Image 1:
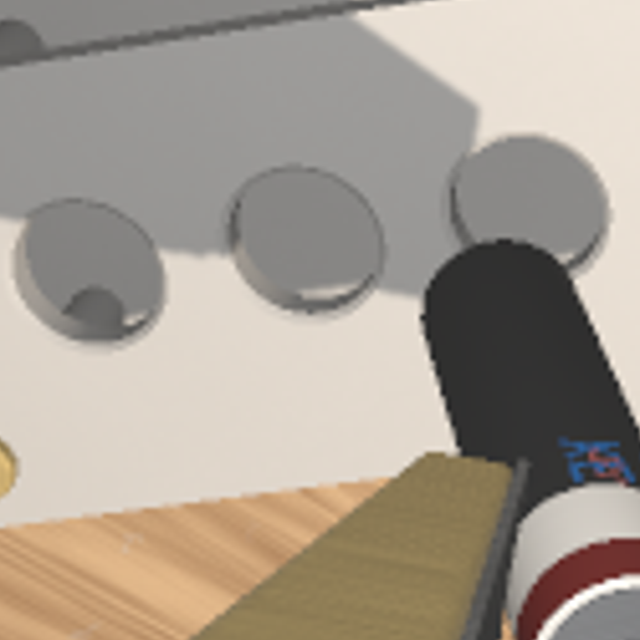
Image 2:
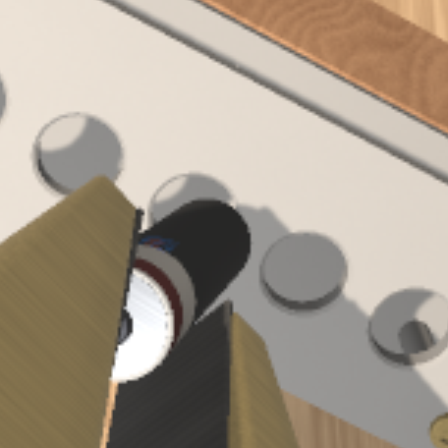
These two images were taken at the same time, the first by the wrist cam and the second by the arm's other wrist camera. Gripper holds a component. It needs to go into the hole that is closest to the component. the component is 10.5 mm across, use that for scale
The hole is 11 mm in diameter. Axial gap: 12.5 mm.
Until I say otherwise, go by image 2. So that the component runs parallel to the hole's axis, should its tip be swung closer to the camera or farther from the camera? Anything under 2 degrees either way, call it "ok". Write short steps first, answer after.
Tip at (207, 241)
30 mm back along its center line: (150, 291)
If it were straight, that would be at (210, 354)
The difference has a component of 58.2 px closer to the camera
At about 9.38 px/mm, that's 58.2 / 9.38 = 6.2 mm
Its back end leans asin(6.2 / 30) = 12° that way, so its tip points farther from the camera
So: closer
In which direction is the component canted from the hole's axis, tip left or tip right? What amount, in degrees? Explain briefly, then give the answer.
Tip at (207, 241)
30 mm back along its center line: (150, 291)
If it were straight, that would be at (210, 354)
The difference has a component of 59.4 px left
At about 10.33 px/mm, that's 59.4 / 10.33 = 5.8 mm
Its back end leans asin(5.8 / 30) = 11° that way, so its tip points right
So: 11 degrees right
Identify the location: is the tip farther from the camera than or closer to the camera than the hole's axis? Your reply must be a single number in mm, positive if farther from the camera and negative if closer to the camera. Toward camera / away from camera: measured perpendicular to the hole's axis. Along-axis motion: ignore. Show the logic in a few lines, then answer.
Image 2: tip at (207, 241), hole at (194, 217)
Image 1: tip at (499, 310), hole at (525, 213)
Let g be the gap along the axis, d the offset away from image 2's camera, and s the offset to the right in image 2
s ≈ 1.7 mm
In image 2 it looks 2.9 mm out along the axis: 0.35 g + 0.94 d - 0.01 s = 2.9
In image 1 it looks 6.6 mm out along the axis: 0.36 g - 0.48 d + 0.8 s = 6.6
Solving: g = 12.5 mm, d = -1.5 mm
So: -1.5
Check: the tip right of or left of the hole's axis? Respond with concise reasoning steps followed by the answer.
Tip at (207, 241), hole at (194, 217)
Gap along the axis ≈ 12.5 mm
Pushed straight in, it lands at (207, 205)
Its miss has a component of 13.0 px right
Scale that way ≈ 7.84 px/mm
Offset = 13.0 / 7.84 = 1.7 mm
So: right
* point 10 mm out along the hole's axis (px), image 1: (507, 264)
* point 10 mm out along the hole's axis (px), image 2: (194, 246)
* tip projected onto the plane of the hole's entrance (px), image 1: (522, 243)
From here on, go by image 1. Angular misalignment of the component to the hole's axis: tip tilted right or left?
left
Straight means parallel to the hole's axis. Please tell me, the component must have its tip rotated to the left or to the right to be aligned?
To the right.
